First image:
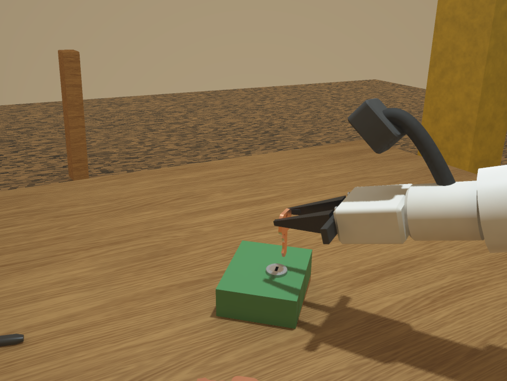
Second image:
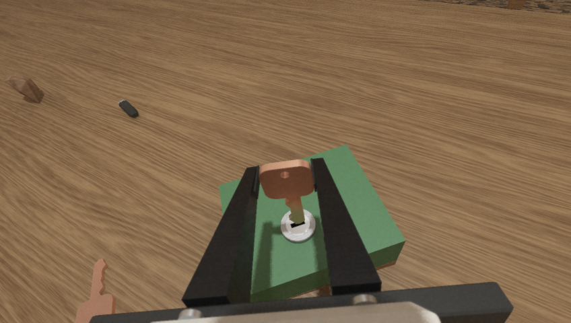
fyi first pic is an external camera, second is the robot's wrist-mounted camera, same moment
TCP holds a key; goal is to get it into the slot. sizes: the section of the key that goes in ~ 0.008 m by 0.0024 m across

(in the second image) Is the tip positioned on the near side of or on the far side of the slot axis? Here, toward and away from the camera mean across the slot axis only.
Near side
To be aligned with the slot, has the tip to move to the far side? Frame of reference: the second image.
Yes
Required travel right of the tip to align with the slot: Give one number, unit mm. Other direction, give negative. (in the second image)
0
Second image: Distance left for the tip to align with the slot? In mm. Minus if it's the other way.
0
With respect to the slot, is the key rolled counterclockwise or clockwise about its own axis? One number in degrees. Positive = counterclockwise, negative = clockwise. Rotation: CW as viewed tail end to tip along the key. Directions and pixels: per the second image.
-13.4
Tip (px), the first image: [283, 256]
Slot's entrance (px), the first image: [276, 268]
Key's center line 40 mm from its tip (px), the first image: [285, 219]
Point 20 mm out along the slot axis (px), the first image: [277, 251]
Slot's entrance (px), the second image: [297, 223]
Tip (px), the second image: [297, 221]
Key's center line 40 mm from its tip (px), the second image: [286, 177]
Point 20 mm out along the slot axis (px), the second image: [293, 206]
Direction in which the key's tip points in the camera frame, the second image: [0.16, 0.63, 0.76]
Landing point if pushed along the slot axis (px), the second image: [301, 234]
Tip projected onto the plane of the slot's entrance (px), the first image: [283, 269]
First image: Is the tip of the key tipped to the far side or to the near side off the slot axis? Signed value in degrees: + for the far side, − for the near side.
0.0
